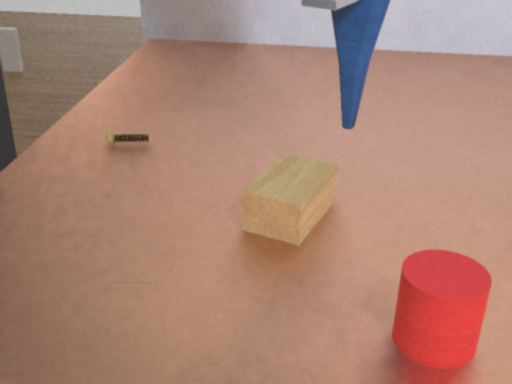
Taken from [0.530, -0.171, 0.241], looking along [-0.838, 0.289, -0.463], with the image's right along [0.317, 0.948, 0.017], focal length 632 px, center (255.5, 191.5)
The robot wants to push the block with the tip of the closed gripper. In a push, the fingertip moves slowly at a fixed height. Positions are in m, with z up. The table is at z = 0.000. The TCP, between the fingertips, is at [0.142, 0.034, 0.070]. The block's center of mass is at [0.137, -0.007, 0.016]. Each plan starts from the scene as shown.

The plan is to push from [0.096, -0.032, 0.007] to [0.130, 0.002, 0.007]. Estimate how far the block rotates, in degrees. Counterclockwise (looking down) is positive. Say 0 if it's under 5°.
-22

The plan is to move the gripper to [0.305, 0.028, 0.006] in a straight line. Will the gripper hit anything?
Yes

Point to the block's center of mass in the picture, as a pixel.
[291, 196]

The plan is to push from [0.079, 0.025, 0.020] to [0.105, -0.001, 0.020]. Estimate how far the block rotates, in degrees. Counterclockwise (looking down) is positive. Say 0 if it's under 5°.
9
